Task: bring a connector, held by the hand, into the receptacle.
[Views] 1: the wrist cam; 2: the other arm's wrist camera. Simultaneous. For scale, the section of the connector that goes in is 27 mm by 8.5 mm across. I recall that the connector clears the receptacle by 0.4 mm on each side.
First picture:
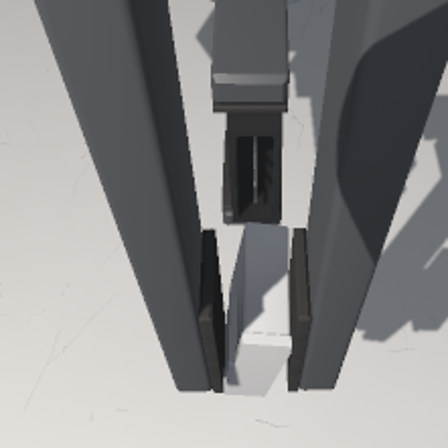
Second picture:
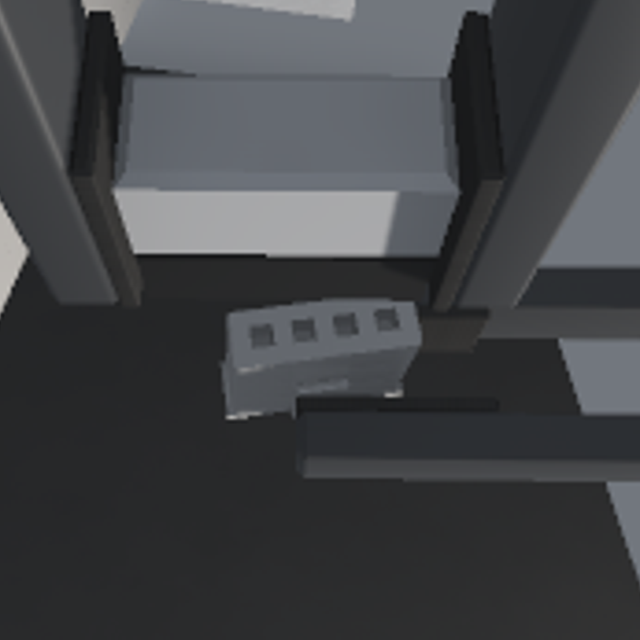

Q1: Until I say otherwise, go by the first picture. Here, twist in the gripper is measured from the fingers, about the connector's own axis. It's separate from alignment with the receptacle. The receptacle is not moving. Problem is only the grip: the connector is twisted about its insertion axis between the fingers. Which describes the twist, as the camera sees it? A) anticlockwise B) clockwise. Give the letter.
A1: B
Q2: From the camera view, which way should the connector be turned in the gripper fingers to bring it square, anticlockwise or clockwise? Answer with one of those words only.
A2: anticlockwise
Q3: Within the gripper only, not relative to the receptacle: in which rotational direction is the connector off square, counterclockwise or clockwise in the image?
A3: Clockwise
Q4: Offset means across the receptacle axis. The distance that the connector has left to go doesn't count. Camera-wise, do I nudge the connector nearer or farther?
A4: farther
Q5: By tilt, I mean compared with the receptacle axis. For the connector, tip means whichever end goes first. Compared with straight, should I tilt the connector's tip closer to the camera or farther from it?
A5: Farther from the camera.
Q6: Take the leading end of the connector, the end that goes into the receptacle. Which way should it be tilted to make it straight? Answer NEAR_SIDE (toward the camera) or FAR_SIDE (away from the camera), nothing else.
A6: FAR_SIDE
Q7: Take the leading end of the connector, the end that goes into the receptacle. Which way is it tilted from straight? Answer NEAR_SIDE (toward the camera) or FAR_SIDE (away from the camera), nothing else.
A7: NEAR_SIDE
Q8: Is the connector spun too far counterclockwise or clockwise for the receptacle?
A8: Clockwise
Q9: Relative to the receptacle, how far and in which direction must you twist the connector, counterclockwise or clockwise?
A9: Twist it 10° counterclockwise.
